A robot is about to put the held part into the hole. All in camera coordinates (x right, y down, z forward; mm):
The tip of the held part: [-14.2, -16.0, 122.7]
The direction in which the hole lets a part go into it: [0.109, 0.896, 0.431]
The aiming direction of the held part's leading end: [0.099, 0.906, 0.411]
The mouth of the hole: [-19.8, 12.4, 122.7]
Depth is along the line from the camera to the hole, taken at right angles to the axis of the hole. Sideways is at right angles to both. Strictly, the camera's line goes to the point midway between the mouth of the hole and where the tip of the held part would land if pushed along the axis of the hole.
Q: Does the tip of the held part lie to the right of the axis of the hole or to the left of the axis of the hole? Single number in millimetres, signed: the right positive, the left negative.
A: 11
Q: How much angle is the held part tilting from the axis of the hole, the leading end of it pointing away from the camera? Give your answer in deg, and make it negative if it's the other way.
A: -1
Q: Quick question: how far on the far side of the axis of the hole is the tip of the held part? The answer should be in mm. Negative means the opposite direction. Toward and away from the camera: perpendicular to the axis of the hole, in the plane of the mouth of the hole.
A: 10
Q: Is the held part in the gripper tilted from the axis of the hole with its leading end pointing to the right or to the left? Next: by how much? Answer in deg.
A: 1° left
